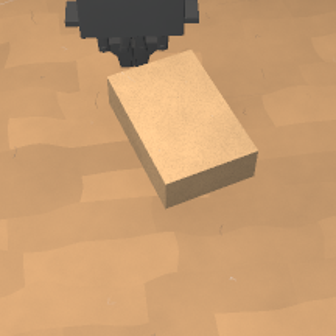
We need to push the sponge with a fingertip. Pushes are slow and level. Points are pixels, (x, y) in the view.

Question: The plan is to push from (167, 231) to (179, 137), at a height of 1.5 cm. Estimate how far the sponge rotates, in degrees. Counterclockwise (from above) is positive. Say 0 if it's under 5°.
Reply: 0
